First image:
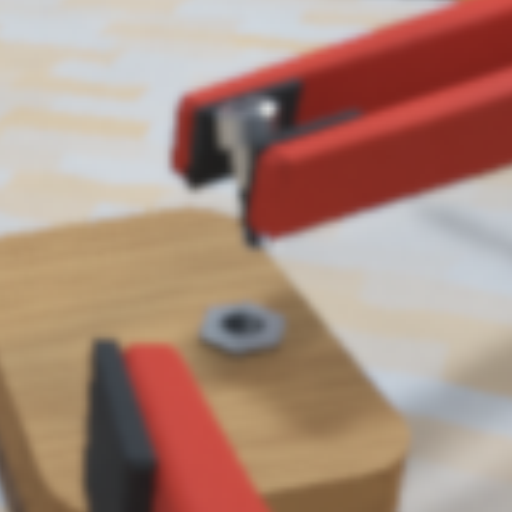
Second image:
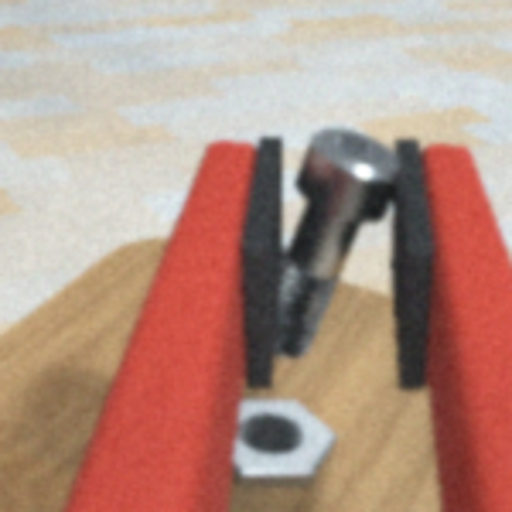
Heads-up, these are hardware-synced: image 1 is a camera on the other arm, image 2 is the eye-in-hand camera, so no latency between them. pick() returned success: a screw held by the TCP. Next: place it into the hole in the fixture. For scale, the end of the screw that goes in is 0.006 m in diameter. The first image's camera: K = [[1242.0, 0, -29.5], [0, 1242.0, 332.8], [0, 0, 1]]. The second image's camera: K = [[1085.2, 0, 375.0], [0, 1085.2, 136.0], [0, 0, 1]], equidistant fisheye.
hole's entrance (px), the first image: [242, 323]
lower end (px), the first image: [261, 244]
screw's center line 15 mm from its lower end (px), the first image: [250, 154]
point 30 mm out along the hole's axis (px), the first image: [251, 158]
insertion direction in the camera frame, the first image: [0.07, 0.84, 0.54]
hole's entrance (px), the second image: [271, 433]
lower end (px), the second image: [280, 342]
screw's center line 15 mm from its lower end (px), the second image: [332, 218]
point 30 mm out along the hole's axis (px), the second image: [298, 187]
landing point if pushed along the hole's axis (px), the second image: [269, 450]
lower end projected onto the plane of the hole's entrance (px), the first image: [256, 317]

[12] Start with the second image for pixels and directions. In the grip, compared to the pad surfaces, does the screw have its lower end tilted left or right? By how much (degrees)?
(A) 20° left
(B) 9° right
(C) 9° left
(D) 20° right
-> A

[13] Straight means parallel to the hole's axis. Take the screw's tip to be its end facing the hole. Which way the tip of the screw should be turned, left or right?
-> It should be turned to the right.

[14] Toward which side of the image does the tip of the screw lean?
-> Left

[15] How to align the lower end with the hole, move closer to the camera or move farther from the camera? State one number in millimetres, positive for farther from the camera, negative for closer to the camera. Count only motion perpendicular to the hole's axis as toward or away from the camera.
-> 3.1

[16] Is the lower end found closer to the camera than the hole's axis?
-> yes
